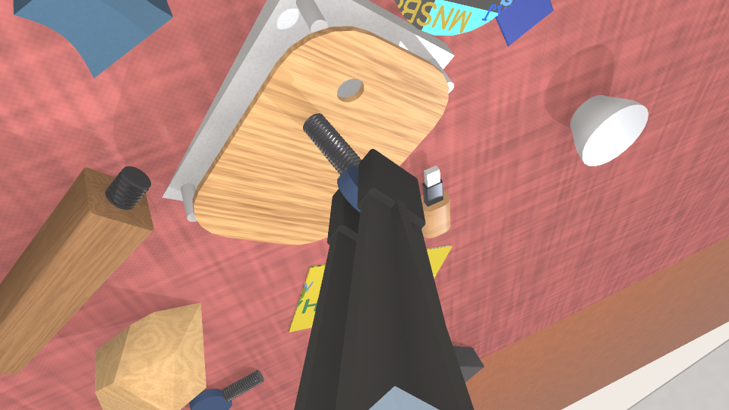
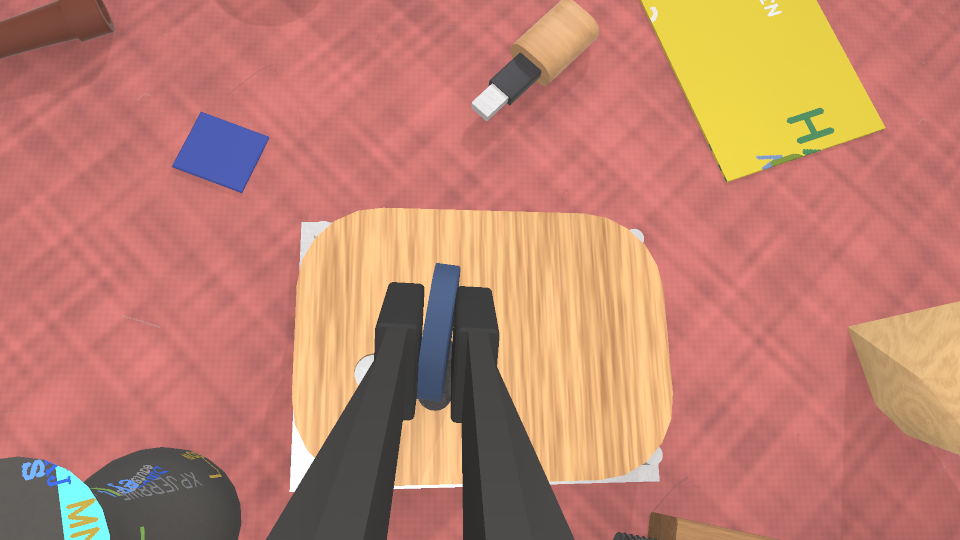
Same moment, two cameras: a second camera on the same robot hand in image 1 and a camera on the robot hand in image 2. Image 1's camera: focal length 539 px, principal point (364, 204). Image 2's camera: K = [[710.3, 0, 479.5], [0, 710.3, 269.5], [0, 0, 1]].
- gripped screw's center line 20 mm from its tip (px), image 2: (437, 357)
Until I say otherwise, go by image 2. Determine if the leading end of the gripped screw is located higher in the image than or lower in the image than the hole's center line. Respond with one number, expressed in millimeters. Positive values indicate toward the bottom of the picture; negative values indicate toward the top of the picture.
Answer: +5.2
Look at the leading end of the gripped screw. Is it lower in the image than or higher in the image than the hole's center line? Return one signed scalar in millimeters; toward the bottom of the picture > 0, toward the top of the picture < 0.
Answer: +5.2
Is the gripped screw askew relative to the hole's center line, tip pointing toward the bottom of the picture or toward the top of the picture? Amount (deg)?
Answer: 17.5° down
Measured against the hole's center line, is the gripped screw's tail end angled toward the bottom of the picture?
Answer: no
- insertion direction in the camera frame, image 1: [-0.36, -0.74, 0.57]
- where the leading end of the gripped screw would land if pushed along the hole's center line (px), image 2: (434, 395)
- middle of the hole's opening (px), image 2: (373, 372)
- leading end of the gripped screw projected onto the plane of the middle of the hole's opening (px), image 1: (311, 119)
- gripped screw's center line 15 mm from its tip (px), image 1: (340, 155)
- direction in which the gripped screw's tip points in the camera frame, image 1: [-0.59, -0.72, 0.37]
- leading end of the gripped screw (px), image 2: (435, 395)
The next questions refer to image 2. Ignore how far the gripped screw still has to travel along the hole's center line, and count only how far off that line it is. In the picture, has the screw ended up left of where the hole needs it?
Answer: No
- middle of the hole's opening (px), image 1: (350, 90)
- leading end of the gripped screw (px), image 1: (312, 122)
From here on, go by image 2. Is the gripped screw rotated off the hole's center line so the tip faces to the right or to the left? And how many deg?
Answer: 3.5° right
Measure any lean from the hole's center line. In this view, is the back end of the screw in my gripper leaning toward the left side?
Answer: Yes
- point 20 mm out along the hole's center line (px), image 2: (374, 360)
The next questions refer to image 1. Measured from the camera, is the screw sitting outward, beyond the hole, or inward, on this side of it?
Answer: Outward
